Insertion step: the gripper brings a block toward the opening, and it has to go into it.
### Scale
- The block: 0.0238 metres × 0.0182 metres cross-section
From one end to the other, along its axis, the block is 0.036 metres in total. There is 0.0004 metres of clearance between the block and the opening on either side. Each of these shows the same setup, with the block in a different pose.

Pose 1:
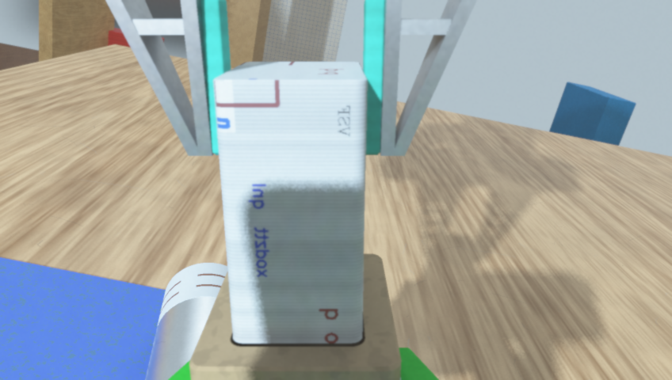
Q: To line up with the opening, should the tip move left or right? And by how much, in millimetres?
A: 0.0 mm
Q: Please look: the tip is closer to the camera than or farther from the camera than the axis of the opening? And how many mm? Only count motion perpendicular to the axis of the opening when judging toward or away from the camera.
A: 0.0 mm
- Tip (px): (302, 298)
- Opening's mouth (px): (302, 299)
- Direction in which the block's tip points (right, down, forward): [0.00, 0.95, 0.33]

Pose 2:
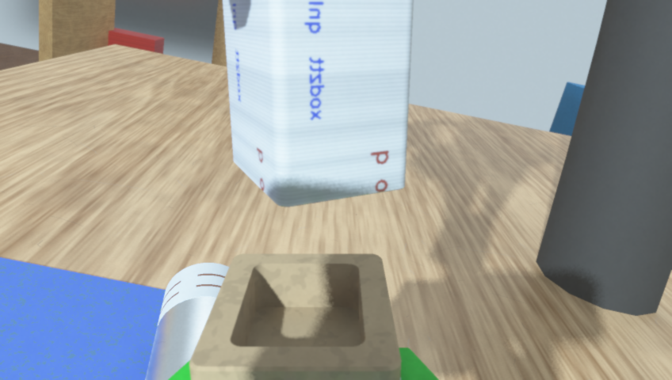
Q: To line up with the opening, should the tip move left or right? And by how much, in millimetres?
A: 2.0 mm left
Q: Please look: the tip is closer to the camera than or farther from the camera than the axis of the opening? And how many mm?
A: 0.2 mm closer
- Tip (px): (312, 172)
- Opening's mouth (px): (302, 299)
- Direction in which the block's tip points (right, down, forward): [0.00, 0.95, 0.33]

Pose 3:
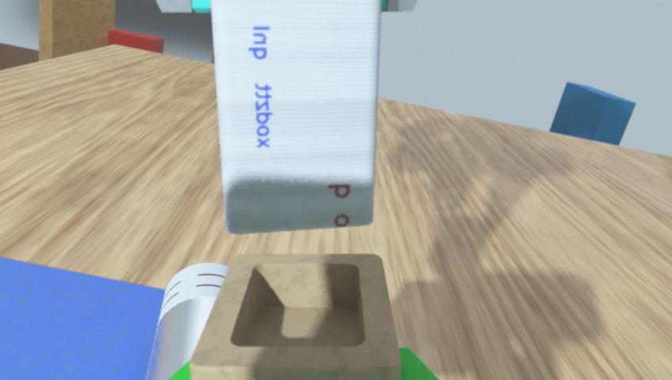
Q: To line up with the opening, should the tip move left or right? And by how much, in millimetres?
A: 1.2 mm right
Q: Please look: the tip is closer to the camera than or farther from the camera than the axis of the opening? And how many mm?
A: 3.5 mm closer
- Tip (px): (291, 197)
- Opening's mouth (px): (302, 299)
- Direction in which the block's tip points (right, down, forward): [-0.01, 0.95, 0.33]

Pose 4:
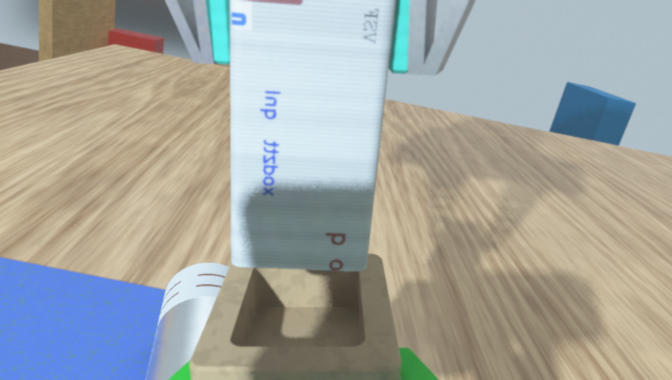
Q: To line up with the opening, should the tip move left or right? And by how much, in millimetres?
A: 0.0 mm
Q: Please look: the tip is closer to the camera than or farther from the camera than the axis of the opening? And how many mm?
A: 0.2 mm farther
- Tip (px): (300, 229)
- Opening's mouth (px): (302, 299)
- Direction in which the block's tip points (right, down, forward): [-0.07, 0.92, 0.37]

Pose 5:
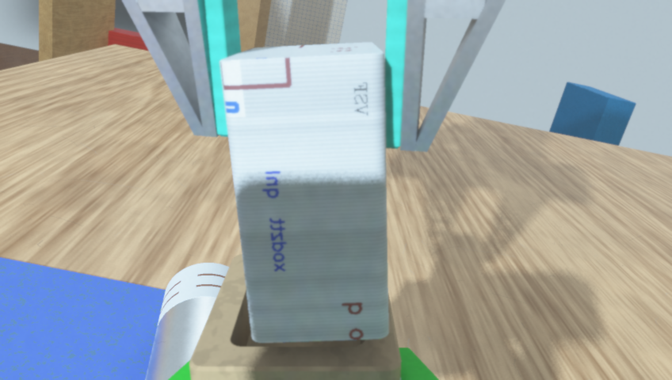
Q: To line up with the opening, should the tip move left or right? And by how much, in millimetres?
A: 3.2 mm left
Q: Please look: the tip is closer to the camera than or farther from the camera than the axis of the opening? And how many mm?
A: 3.7 mm closer
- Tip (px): (322, 294)
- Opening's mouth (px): (302, 299)
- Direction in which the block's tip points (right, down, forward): [0.05, 0.95, 0.32]

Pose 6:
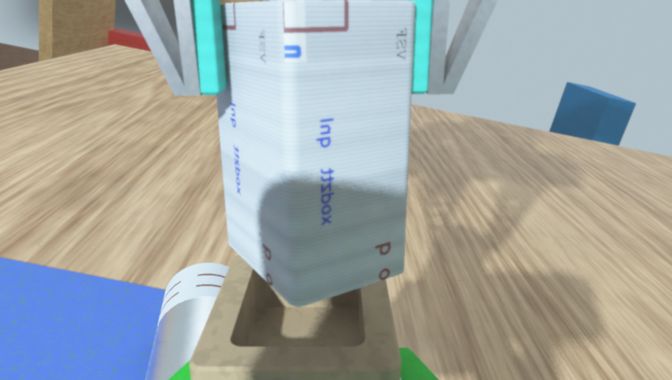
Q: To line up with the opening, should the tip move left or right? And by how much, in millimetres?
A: 1.5 mm left
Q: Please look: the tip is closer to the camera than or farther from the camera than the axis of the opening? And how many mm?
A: 2.1 mm closer
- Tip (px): (311, 255)
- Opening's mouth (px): (302, 299)
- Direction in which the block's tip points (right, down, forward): [0.01, 0.94, 0.33]

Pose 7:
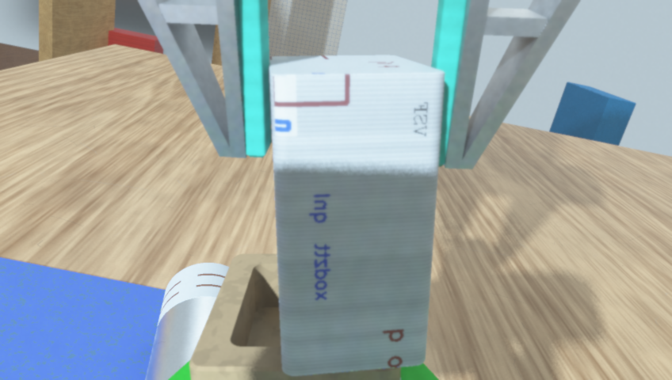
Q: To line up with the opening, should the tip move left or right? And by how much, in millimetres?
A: 6.2 mm left
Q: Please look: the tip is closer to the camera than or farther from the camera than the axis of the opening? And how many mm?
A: 8.0 mm closer
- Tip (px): (343, 317)
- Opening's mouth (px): (302, 299)
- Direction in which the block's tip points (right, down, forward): [0.00, 0.95, 0.33]
